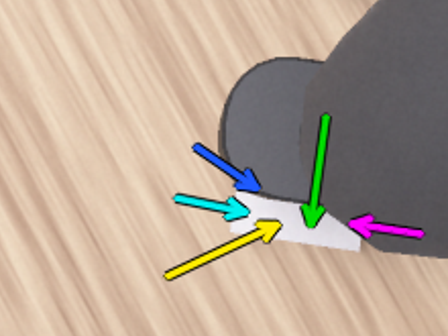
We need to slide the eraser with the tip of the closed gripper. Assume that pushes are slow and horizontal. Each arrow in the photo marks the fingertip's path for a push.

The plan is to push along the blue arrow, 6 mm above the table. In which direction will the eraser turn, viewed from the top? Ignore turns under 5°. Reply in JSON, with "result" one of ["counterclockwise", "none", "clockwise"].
{"result": "none"}
